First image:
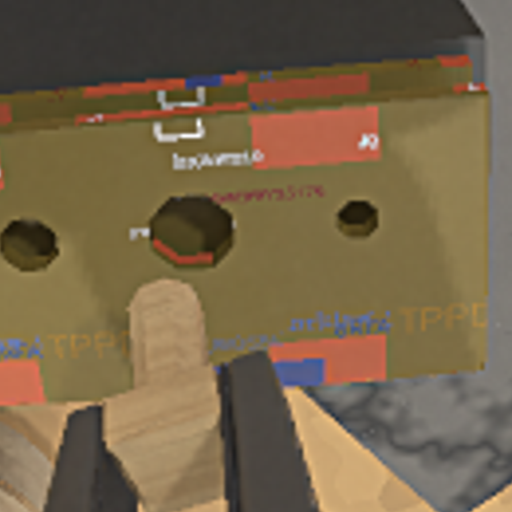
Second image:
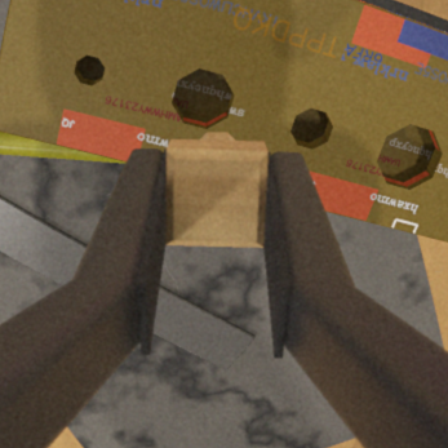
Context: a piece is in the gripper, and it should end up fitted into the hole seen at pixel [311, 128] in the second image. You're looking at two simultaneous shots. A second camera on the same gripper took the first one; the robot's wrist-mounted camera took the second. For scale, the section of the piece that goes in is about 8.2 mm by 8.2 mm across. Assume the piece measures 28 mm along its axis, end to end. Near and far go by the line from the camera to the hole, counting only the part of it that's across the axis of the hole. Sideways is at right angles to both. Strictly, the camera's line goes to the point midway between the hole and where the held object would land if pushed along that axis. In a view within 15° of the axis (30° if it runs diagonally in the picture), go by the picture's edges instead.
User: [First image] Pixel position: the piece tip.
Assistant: [164, 306]
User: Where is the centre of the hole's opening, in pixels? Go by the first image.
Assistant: [28, 245]
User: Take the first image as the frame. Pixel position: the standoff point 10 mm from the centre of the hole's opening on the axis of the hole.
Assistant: [17, 280]
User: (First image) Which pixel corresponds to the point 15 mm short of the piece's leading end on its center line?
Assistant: [174, 389]
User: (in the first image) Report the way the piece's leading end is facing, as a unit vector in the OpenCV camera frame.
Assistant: [-0.09, -0.52, 0.85]
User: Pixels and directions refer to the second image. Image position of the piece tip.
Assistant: [217, 156]
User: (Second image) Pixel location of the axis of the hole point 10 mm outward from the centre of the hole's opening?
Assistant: [322, 144]
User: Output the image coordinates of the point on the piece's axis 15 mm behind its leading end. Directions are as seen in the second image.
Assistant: [216, 177]
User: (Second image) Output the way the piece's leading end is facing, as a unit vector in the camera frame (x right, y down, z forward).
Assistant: [0.01, -0.26, 0.96]
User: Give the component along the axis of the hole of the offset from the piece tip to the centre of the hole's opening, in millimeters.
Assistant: 24.3
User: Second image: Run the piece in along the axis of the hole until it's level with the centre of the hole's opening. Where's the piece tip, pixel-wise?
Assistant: [210, 115]
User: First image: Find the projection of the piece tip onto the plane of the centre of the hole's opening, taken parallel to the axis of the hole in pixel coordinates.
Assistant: [172, 216]
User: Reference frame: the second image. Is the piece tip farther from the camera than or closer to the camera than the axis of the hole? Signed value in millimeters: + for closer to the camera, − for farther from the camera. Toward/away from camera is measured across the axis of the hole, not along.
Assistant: 11.0
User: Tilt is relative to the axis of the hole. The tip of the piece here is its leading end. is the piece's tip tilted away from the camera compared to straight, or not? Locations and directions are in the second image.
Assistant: yes
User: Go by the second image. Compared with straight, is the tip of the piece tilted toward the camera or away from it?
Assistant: The tip is tilted 9° away from the camera.
